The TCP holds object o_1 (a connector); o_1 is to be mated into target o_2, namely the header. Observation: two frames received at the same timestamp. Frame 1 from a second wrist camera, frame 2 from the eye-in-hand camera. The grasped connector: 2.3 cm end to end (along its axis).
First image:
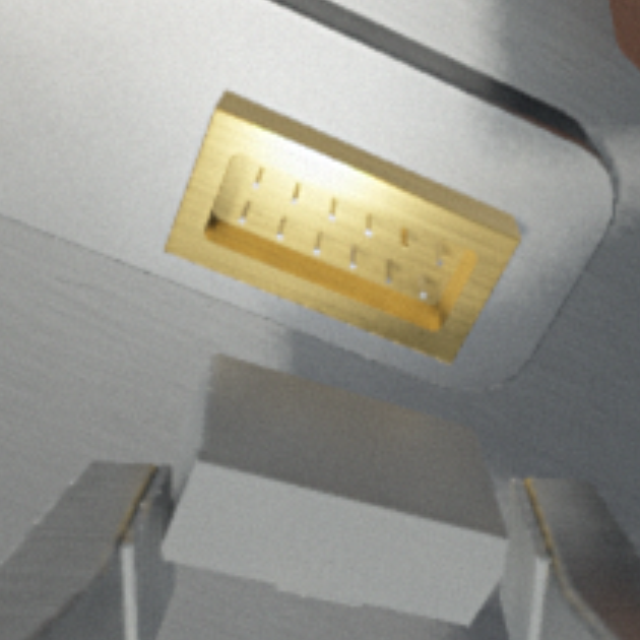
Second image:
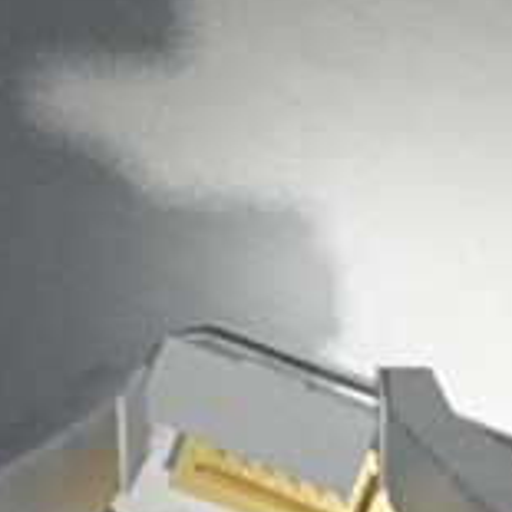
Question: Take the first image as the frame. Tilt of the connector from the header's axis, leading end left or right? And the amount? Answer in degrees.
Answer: 7° left
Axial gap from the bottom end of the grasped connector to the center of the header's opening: 23.0 mm

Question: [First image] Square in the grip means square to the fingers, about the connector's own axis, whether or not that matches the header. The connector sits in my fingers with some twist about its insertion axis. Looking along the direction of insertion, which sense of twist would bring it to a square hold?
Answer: Counterclockwise

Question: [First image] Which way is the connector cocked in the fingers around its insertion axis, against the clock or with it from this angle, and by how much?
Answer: With the clock, 21°
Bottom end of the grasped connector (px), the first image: (332, 431)
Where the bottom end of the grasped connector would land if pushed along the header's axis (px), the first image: (339, 350)

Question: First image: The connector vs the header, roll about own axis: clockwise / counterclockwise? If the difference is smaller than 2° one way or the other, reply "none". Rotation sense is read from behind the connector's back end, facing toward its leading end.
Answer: none
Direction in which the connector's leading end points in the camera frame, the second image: [0.11, 0.05, 0.99]

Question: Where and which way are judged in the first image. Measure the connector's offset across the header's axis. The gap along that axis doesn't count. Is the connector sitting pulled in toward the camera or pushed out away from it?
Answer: Pushed out away from the camera, 17.9 mm.

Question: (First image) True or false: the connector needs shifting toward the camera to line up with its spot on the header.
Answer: True
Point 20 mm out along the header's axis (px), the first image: (336, 305)
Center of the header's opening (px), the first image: (342, 246)
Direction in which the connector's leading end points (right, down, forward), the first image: [-0.12, -0.54, 0.83]

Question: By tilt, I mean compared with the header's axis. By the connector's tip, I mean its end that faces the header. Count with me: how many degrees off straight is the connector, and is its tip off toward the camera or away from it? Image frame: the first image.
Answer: 2 degrees, toward the camera.

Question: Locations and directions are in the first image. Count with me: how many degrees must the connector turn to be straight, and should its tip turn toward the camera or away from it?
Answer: 2 degrees, away from the camera.
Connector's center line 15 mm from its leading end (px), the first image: (339, 504)

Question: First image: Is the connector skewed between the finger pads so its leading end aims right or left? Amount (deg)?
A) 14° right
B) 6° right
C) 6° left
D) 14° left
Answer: C
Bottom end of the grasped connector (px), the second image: (281, 406)
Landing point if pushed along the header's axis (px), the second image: (288, 393)
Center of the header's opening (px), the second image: (288, 475)
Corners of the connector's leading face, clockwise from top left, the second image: (204, 337), (386, 408), (359, 478), (178, 405)
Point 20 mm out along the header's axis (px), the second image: (281, 494)

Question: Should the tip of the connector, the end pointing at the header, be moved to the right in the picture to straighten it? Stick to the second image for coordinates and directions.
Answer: No

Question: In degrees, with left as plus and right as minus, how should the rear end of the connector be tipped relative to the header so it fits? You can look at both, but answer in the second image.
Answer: -6°
